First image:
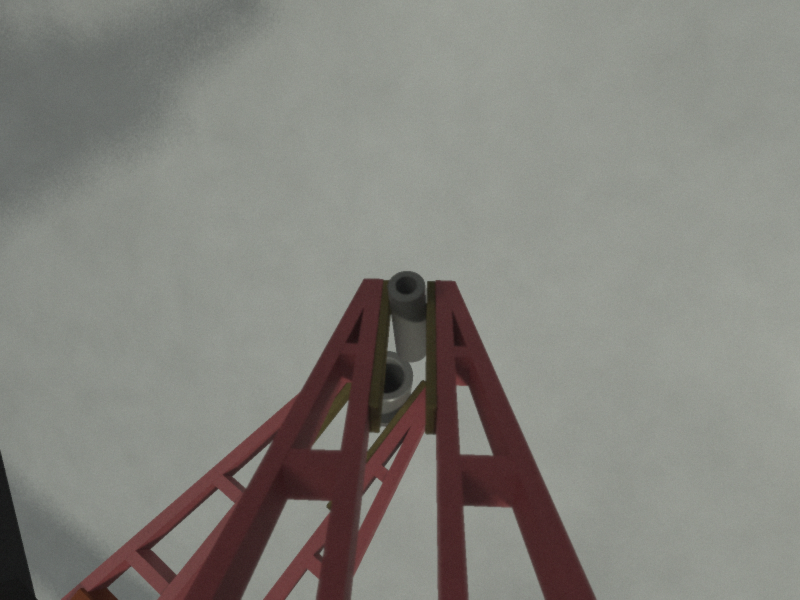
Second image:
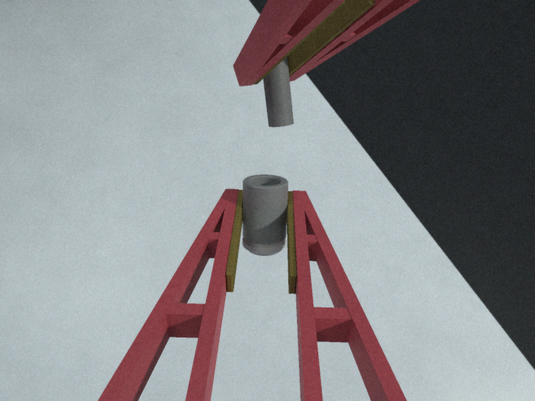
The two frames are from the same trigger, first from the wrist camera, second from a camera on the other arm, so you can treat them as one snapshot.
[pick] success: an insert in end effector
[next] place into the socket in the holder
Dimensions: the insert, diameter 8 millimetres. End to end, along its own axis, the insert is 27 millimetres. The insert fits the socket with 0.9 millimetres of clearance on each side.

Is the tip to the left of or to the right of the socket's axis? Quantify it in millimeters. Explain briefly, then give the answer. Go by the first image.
Tip at (412, 348), socket at (386, 375)
Gap along the axis ≈ 17.3 mm
Pushed straight in, it lands at (408, 374)
Its miss has a component of 22.0 px to the right
Scale that way ≈ 3.71 px/mm
Offset = 22.0 / 3.71 = 5.9 mm
Answer: right, 5.9 mm
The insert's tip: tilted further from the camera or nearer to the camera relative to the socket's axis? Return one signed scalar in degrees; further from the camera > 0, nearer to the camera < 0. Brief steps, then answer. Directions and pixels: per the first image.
If it were straight, the insert would be seen about 24° from end-on
It's seen about 30° from end-on
Its rear end leans 30 - 24 = 6° further from the camera, so its tip points nearer to the camera
Answer: -6
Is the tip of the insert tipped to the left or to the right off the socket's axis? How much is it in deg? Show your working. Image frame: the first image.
Tip at (412, 348)
20 mm back along its center line: (407, 303)
If it were straight, that would be at (417, 310)
The difference has a component of 10.1 px to the left
At about 4.56 px/mm, that's 10.1 / 4.56 = 2.2 mm
Its rear end leans asin(2.2 / 20) = 6° that way, so its tip points to the right
Answer: right, 6°
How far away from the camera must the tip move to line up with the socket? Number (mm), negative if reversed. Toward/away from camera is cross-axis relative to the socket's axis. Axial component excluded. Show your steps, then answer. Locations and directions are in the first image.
The first image: tip at (412, 348), socket at (386, 375)
The second image: tip at (281, 124), socket at (265, 180)
Let g be the gap along the axis, d the offset away from the first image's camera, and s the offset to the right in the first image
s ≈ 5.9 mm
In the first image it looks 7.0 mm out along the axis: 0.37 g + 0.93 d - 0.04 s = 7.0
In the second image it looks 17.7 mm out along the axis: 0.96 g + 0.25 d + 0.15 s = 17.7
Solving: g = 17.3 mm, d = 0.9 mm
Answer: -0.9
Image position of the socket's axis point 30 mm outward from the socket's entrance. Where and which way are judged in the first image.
(389, 326)
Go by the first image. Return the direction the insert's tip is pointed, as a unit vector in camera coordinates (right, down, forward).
[0.06, 0.56, 0.82]
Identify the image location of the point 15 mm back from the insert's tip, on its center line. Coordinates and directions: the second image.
(275, 75)
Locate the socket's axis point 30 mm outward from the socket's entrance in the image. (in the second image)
(267, 83)
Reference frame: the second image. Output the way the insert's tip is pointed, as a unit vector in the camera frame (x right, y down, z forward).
[0.12, 0.94, 0.31]
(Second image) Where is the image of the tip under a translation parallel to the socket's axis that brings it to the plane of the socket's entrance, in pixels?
(279, 177)
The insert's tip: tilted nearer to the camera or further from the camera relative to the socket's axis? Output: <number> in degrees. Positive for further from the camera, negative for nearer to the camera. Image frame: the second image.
-1
